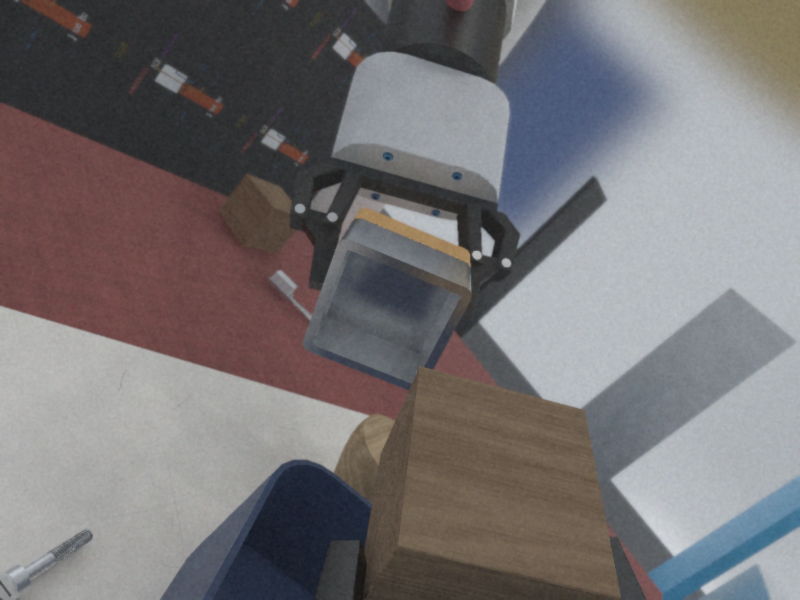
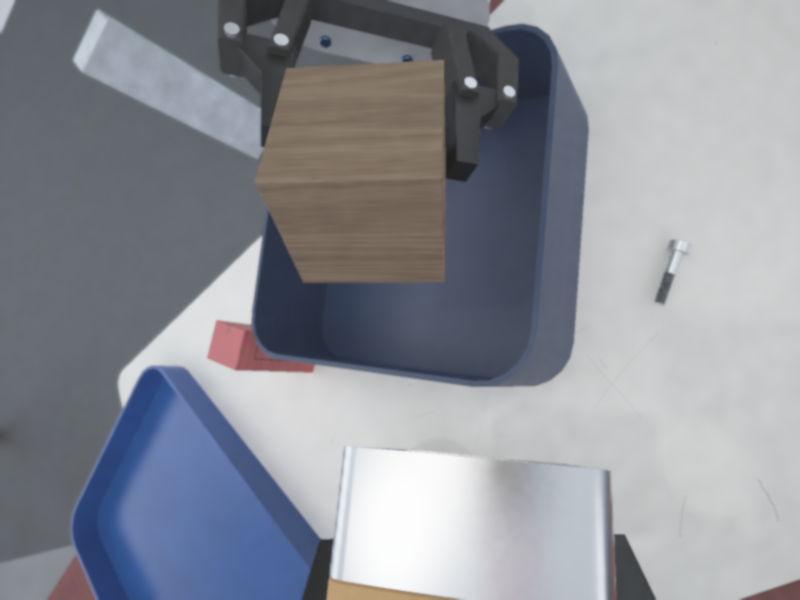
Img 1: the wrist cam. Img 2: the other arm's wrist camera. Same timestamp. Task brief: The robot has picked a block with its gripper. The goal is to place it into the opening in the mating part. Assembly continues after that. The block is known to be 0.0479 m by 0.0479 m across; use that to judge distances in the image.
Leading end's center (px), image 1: (473, 432)
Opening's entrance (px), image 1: (383, 321)
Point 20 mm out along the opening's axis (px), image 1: (375, 347)
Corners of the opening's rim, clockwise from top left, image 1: (347, 249), (461, 296), (414, 384), (312, 344)
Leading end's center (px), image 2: (361, 238)
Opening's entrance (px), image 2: (476, 456)
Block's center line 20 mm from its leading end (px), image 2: (367, 188)
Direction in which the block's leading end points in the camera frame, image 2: [-0.05, 0.86, -0.51]
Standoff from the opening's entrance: 58.0 mm
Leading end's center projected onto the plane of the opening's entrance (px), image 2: (338, 444)
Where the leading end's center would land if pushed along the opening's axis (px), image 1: (469, 334)
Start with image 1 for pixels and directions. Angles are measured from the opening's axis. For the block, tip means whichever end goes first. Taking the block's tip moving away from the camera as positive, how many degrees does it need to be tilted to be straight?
14°
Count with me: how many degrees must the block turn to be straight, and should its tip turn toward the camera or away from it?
14 degrees, away from the camera.
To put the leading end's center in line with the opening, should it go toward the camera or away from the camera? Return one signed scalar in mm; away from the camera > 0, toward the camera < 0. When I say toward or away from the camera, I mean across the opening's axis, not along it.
-1.2
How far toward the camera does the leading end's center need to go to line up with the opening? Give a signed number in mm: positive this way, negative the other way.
1.2
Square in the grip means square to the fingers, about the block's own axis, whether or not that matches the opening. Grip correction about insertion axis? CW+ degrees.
-21°
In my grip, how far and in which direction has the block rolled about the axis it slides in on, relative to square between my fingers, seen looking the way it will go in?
21° clockwise
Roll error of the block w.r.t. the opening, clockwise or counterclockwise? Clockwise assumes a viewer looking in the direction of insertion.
Counterclockwise
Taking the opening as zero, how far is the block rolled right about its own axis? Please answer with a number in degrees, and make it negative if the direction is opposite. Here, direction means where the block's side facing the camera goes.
-6
